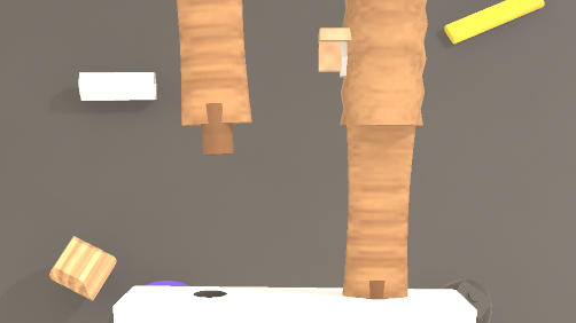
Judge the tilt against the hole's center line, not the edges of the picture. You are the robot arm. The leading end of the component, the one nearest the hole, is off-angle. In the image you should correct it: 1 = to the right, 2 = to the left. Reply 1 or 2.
2
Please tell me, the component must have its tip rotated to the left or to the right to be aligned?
To the left.
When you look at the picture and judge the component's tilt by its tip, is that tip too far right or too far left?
The tip is too far right.
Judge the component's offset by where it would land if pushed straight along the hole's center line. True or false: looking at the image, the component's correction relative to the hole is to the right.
False
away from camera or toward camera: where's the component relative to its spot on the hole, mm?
toward camera, 4.1 mm
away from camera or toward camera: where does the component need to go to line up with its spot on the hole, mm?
away from camera, 4.1 mm
